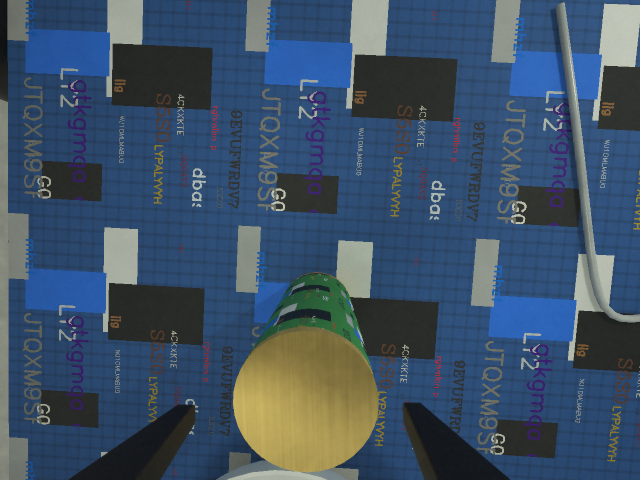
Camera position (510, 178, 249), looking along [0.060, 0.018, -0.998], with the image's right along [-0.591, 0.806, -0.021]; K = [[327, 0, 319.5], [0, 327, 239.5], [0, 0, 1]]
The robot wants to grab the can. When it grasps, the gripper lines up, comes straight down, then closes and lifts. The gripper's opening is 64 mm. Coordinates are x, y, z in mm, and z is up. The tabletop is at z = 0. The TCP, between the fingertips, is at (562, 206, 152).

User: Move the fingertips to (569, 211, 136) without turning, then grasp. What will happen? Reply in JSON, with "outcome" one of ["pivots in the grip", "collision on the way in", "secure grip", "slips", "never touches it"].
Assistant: {"outcome": "never touches it"}

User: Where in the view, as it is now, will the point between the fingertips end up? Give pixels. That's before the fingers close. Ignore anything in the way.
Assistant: (302, 409)

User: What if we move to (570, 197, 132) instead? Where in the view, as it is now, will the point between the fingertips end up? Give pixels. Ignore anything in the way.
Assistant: (271, 382)

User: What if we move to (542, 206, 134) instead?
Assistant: (335, 339)

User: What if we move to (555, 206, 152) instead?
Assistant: (312, 393)
